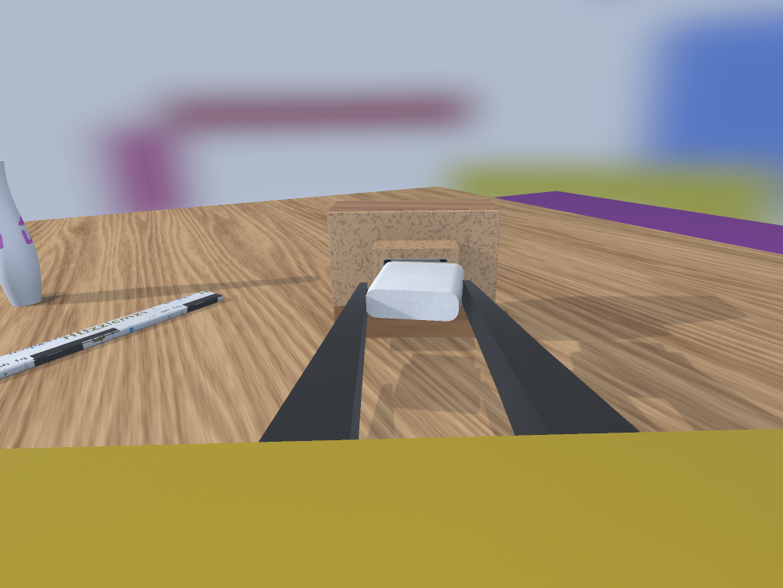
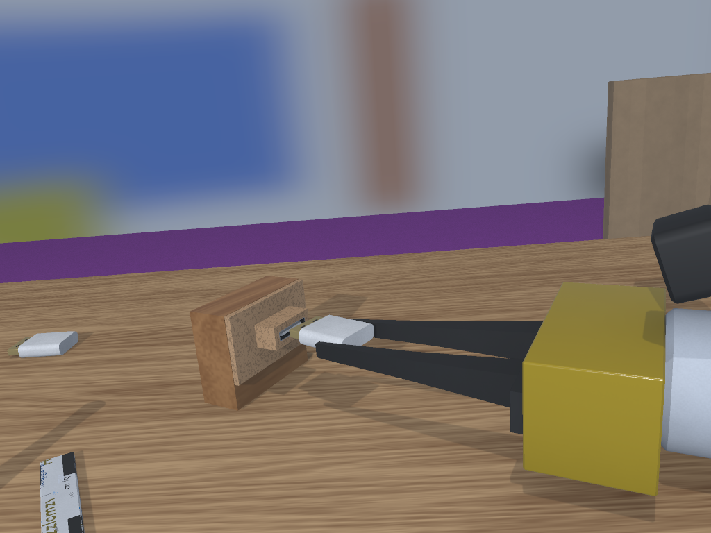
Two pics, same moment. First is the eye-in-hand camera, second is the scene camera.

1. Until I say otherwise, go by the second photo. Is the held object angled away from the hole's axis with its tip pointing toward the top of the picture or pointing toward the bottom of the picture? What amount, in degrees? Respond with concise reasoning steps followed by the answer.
Tip at (303, 326)
30 mm back along its center line: (341, 335)
If it were straight, that would be at (345, 332)
The difference has a component of 3.3 px toward the bottom of the picture
At about 1.72 px/mm, that's 3.3 / 1.72 = 1.9 mm
Its back end leans asin(1.9 / 30) = 4° that way, so its tip points toward the top of the picture
=> 4° up
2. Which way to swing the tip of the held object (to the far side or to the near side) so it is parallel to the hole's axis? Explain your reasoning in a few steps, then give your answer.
If it were straight, the held object would be seen about 56° from end-on
It's seen about 49° from end-on
Its back end leans 56 - 49 = 7° to the near side, so its tip points to the far side
=> Near side
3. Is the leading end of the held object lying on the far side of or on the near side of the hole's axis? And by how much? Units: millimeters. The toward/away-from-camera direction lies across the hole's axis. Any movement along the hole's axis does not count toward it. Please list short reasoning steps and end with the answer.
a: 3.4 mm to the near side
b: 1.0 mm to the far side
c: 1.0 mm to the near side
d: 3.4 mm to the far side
The second photo: tip at (303, 326), hole at (292, 328)
The first photo: tip at (425, 267), hole at (415, 265)
Let g be the gap along the axis, d the offset away from the second photo's camera, and s the offset downward in the second photo
s ≈ -2.6 mm
In the second photo it looks 6.4 mm out along the axis: 0.82 g + 0.58 d = 6.4
In the first photo it looks 4.2 mm across the axis (right is positive): 0.89 d - 0.45 s = 4.2
Solving: g = 5.4 mm, d = 3.4 mm
=> d
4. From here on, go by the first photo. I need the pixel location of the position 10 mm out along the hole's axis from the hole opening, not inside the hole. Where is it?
(415, 272)
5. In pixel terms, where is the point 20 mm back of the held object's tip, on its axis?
(419, 283)
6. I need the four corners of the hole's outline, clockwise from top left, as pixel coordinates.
(383, 259), (447, 259), (447, 271), (383, 272)
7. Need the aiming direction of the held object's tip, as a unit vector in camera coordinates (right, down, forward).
[0.18, -0.33, 0.93]
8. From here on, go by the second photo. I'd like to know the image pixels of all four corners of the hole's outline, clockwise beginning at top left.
(279, 332), (304, 317), (305, 325), (280, 340)
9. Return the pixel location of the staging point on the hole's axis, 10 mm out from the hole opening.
(306, 330)
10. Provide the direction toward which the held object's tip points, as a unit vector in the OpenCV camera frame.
[-0.79, -0.11, 0.61]
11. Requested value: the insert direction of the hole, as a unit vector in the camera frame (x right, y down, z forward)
[-0.86, -0.07, 0.50]
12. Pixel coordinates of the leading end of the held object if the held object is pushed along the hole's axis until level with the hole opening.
(296, 325)
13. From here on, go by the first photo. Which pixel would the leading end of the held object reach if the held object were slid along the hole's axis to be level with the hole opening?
(425, 263)
